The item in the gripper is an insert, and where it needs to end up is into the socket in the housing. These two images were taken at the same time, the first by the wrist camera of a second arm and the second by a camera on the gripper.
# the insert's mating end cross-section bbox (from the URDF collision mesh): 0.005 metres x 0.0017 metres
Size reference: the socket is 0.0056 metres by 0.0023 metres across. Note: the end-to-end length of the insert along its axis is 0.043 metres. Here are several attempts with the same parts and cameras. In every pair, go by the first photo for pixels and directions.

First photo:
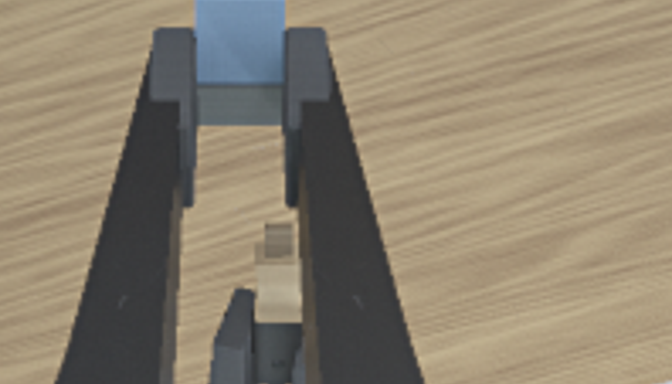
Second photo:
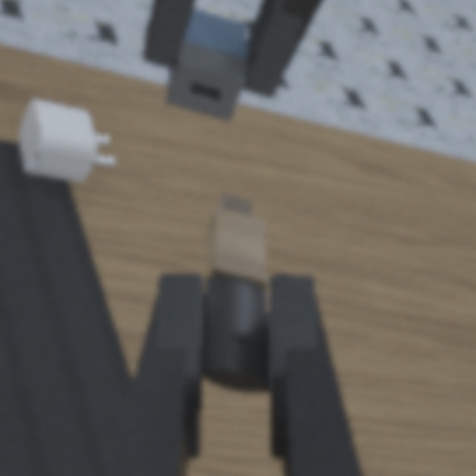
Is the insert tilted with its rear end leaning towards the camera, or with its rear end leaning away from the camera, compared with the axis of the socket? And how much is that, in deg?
away, 1 degree
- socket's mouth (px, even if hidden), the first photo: (240, 108)
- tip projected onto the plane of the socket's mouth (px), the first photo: (283, 97)
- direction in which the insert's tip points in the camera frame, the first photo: [-0.01, -0.78, -0.62]

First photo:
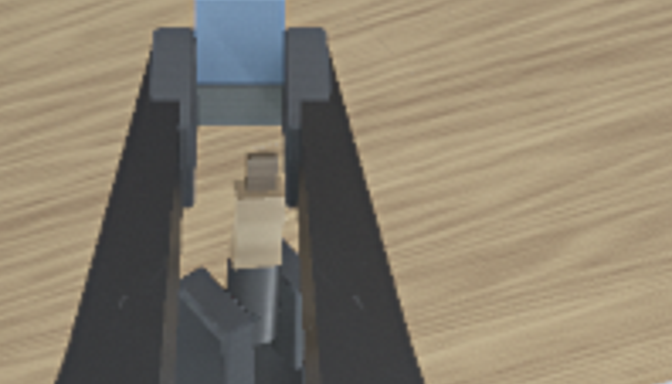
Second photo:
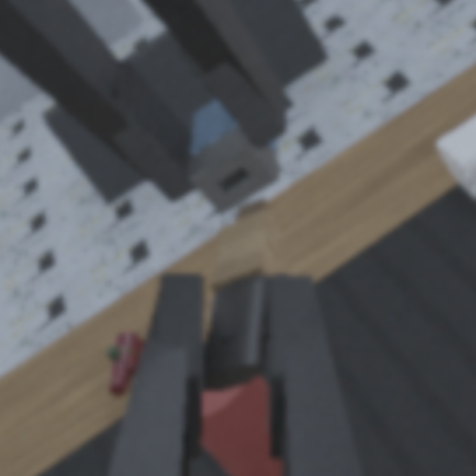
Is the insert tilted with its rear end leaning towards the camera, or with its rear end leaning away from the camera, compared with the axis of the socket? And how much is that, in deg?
towards, 2 degrees
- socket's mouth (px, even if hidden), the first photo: (240, 108)
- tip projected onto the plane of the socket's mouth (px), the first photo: (263, 105)
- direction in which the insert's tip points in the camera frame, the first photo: [0.04, -0.82, -0.57]

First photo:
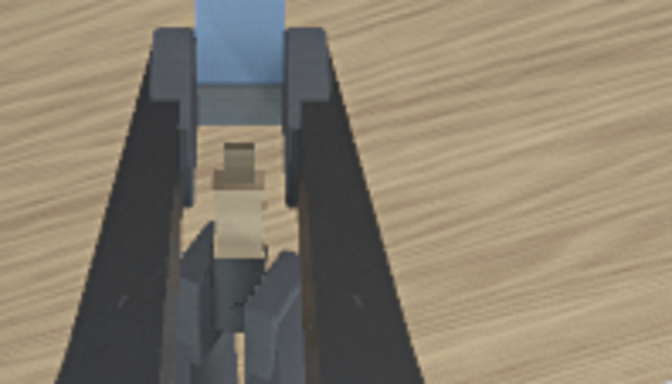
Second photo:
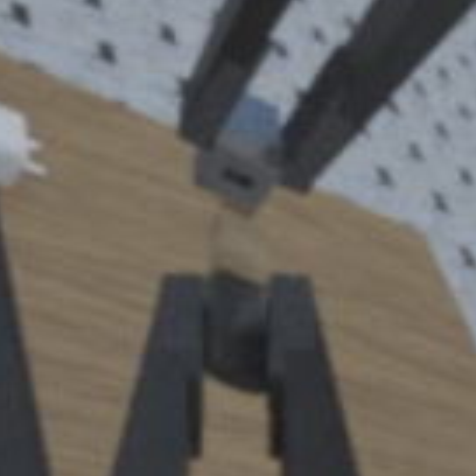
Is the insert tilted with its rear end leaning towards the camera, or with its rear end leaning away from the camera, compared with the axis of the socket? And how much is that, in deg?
0 degrees
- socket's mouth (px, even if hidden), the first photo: (240, 108)
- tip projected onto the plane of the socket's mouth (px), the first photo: (238, 109)
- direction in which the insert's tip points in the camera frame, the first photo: [0.00, -0.80, -0.60]

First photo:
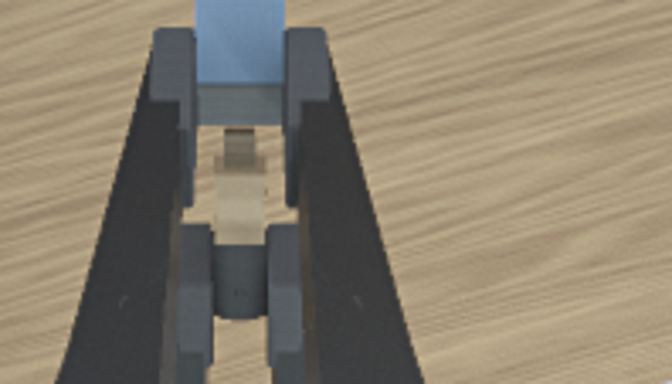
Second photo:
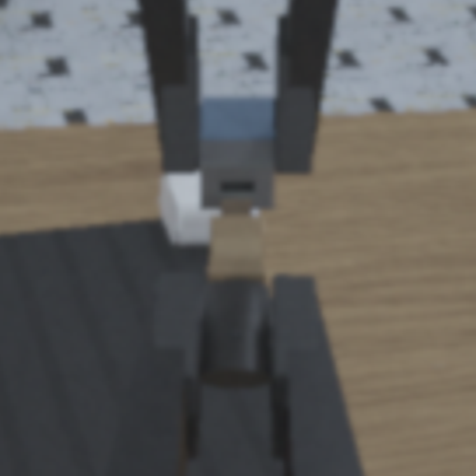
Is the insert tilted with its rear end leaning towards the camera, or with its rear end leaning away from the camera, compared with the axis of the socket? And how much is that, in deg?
0 degrees
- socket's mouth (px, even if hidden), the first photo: (240, 108)
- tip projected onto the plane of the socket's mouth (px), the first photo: (240, 108)
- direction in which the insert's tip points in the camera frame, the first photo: [0.00, -0.80, -0.60]
